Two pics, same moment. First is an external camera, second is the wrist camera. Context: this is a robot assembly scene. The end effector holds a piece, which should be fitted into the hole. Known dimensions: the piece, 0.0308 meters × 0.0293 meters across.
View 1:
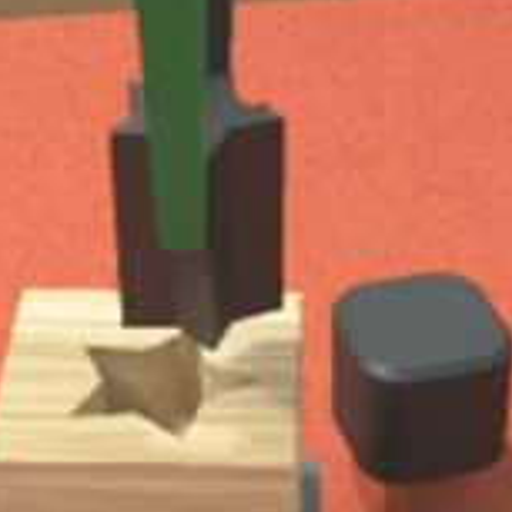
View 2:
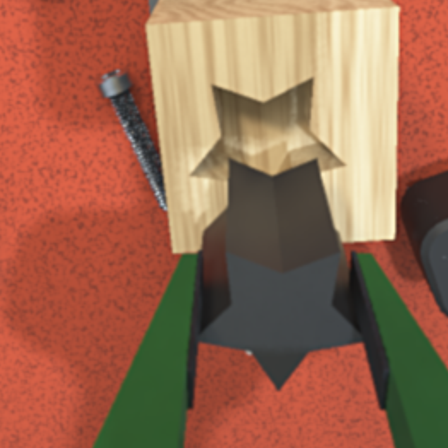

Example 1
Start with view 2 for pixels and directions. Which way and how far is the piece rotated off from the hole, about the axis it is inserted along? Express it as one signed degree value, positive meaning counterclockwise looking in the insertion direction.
-4°

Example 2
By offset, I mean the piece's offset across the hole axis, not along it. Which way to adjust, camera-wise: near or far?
Near.

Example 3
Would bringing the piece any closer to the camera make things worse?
No
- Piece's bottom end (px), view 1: (198, 304)
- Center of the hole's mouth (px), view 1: (158, 381)
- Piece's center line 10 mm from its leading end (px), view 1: (197, 260)
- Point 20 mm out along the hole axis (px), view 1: (152, 296)
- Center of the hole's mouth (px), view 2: (266, 146)
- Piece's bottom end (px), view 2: (271, 212)
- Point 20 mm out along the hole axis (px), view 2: (270, 179)
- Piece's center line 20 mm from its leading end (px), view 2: (275, 257)
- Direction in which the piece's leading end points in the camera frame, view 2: [0.00, -0.43, 0.90]
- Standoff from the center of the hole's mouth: 1.82 cm
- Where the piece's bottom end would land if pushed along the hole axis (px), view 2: (267, 180)
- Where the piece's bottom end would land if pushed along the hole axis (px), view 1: (202, 381)
